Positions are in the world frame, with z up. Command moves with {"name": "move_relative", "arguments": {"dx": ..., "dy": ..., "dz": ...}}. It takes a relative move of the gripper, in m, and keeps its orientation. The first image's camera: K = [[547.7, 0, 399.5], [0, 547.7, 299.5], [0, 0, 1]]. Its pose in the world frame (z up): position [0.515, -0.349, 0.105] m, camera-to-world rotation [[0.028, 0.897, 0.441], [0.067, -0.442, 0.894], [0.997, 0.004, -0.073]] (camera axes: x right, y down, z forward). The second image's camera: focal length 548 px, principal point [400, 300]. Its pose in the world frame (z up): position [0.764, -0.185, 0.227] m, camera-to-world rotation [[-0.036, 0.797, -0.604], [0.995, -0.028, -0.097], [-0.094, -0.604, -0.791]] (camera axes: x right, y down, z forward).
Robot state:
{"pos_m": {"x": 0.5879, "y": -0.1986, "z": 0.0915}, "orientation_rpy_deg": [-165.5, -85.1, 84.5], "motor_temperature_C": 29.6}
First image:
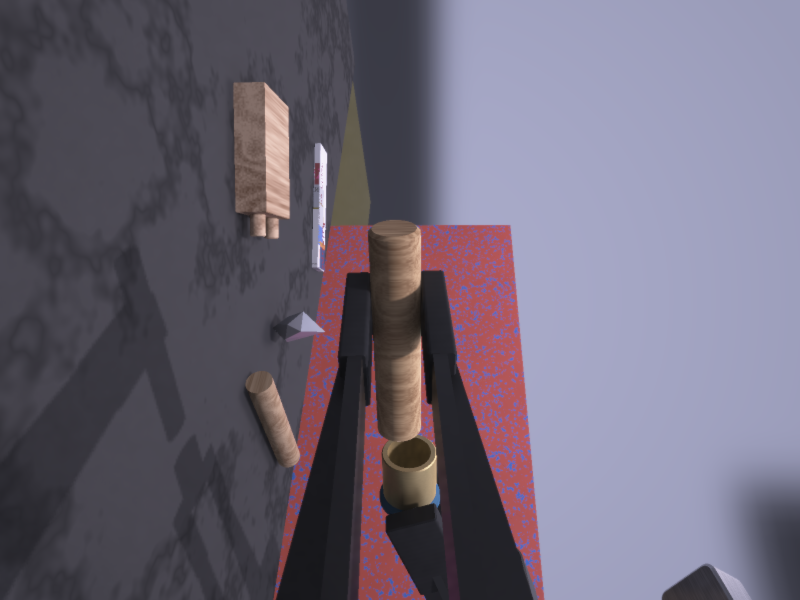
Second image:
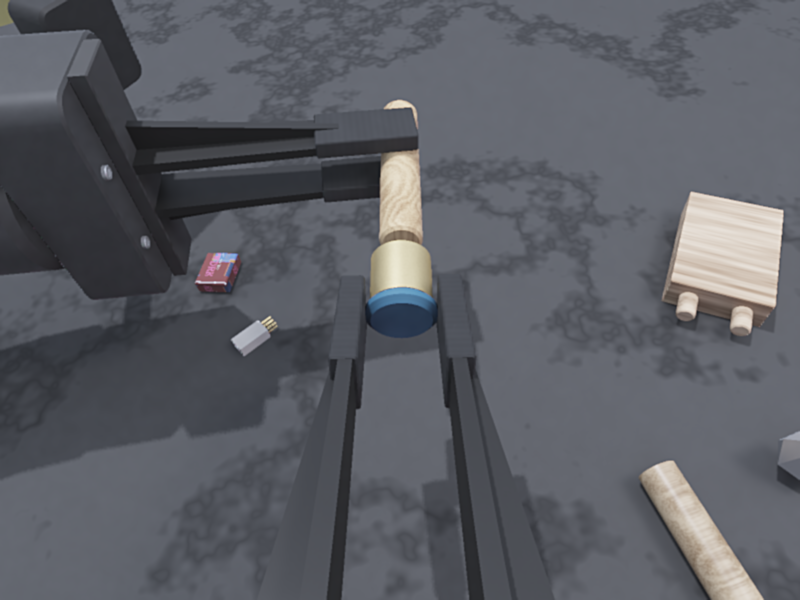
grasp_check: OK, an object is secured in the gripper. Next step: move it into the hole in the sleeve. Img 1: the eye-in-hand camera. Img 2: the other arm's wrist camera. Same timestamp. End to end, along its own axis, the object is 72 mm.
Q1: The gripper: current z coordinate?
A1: 0.0915
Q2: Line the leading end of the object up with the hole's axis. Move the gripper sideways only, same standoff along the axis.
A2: {"name": "move_relative", "arguments": {"dx": 0.0000, "dy": 0.0001, "dz": 0.0032}}
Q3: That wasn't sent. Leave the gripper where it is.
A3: {"name": "move_relative", "arguments": {"dx": 0.0000, "dy": 0.0000, "dz": 0.0000}}
